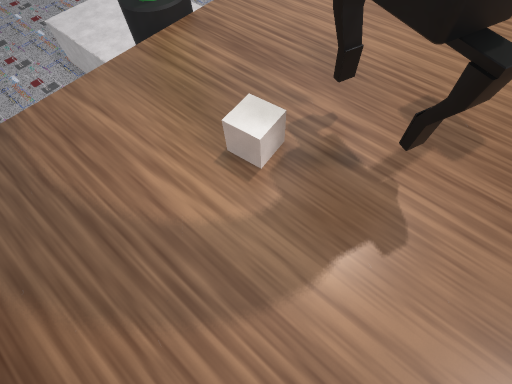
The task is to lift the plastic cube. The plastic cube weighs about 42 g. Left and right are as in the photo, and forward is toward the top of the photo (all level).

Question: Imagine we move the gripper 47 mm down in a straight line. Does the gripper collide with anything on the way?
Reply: Yes.
